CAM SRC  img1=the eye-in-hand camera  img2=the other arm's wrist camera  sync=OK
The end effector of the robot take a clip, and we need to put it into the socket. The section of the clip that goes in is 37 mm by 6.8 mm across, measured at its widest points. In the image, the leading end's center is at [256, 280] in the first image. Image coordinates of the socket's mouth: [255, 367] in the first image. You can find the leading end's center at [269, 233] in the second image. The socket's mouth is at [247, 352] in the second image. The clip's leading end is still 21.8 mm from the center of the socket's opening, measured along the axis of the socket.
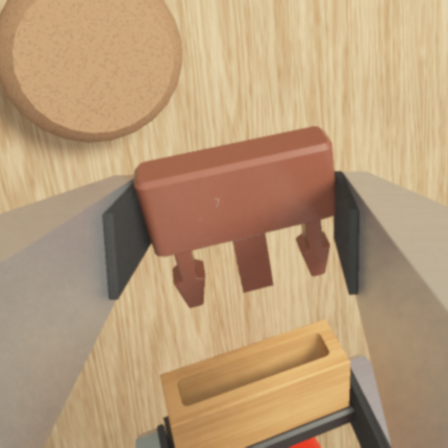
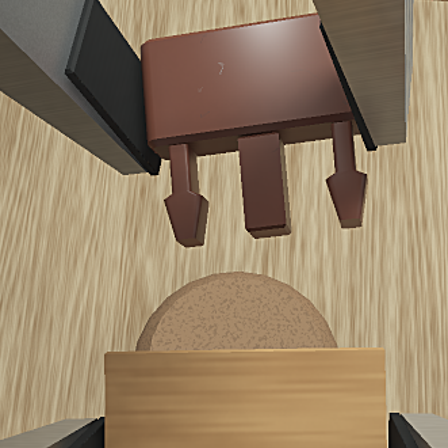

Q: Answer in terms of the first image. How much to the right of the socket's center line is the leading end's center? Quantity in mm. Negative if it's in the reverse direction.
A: 2
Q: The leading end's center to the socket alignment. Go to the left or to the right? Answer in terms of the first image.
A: left
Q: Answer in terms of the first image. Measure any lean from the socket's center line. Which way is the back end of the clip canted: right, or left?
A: It's canted left.
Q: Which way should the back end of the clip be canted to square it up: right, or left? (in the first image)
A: It should be canted right.
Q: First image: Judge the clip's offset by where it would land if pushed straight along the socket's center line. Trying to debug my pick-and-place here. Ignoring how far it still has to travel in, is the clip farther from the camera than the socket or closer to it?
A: Farther
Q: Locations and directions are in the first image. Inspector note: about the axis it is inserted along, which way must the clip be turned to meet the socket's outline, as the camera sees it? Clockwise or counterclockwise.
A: counterclockwise
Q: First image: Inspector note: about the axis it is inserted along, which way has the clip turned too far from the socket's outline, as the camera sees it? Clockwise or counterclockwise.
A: clockwise
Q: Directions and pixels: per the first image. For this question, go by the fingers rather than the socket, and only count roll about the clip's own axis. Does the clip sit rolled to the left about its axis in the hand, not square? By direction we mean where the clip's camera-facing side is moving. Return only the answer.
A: no
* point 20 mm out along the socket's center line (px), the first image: [250, 310]
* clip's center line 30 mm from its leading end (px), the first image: [238, 179]
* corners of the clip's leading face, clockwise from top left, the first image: [185, 287], [318, 254], [326, 273], [188, 308]
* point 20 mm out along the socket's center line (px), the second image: [246, 235]
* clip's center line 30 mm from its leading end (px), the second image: [255, 70]
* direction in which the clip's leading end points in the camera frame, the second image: [0.09, 1.00, -0.04]
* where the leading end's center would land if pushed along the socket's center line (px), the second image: [271, 354]
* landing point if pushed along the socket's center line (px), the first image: [260, 342]
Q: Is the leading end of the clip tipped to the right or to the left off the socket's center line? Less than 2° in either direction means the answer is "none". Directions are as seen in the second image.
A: right
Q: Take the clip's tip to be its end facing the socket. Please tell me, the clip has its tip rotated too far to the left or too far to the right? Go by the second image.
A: Too far to the right.
